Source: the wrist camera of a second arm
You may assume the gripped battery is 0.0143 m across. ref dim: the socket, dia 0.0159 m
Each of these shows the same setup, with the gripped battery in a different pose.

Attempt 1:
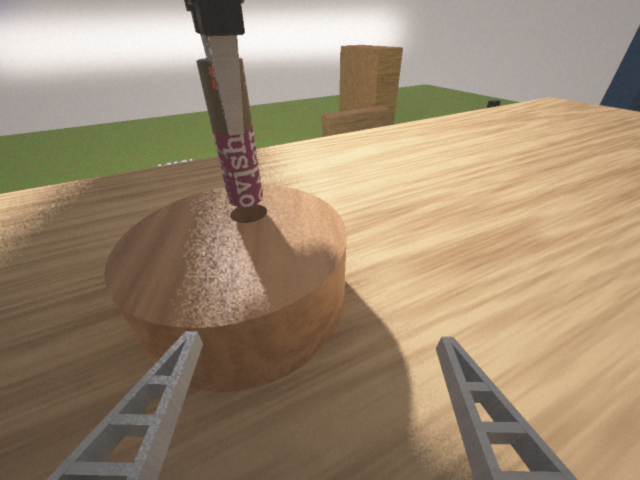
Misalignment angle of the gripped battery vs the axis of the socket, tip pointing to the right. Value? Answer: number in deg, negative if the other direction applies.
0

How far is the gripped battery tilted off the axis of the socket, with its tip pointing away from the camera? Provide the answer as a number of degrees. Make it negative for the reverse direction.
0

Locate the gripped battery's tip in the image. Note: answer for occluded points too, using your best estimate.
[246, 199]

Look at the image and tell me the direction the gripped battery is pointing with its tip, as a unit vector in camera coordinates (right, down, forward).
[0.02, 0.81, 0.59]

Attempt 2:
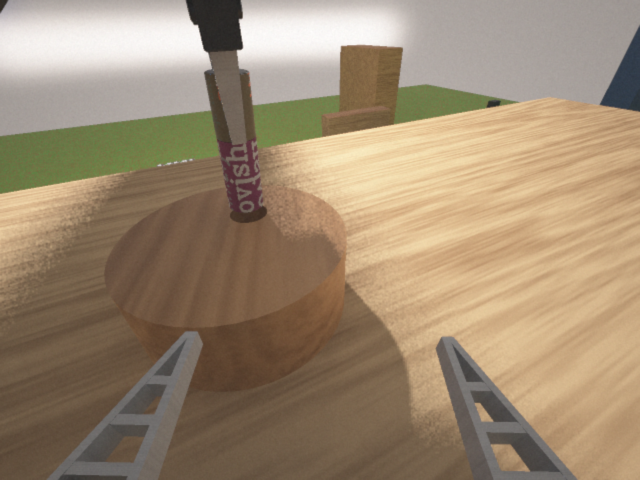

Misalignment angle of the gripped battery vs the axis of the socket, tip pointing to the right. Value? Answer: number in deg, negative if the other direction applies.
-2

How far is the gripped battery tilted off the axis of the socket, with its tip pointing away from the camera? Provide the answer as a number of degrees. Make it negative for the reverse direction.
1

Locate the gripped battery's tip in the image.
[246, 204]

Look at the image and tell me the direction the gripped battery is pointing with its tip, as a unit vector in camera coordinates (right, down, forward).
[-0.02, 0.80, 0.60]

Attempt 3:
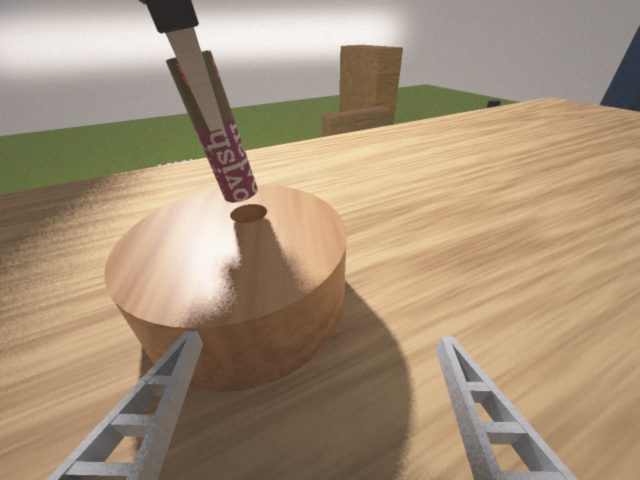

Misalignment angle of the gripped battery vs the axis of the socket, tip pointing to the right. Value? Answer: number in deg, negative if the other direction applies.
9

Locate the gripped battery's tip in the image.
[241, 194]

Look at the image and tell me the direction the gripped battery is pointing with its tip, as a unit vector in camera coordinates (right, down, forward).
[0.18, 0.79, 0.59]

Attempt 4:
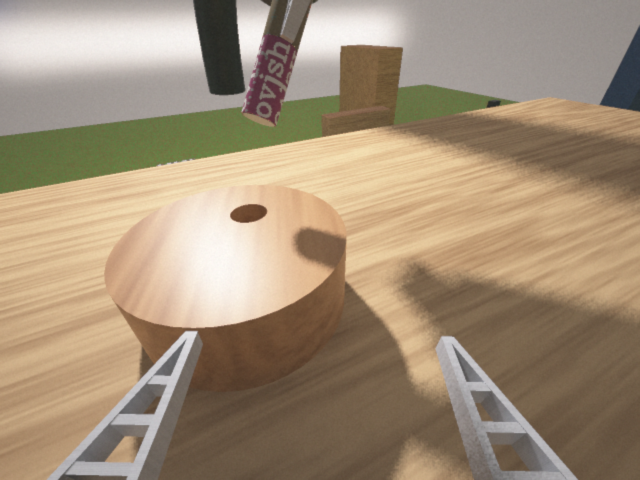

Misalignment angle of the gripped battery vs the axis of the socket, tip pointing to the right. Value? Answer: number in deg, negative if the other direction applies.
-25

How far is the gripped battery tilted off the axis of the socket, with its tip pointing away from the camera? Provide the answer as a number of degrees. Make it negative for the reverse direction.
-24

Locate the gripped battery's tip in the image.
[258, 120]

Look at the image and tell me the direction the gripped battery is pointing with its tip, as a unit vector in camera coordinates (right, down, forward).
[-0.31, 0.94, 0.12]
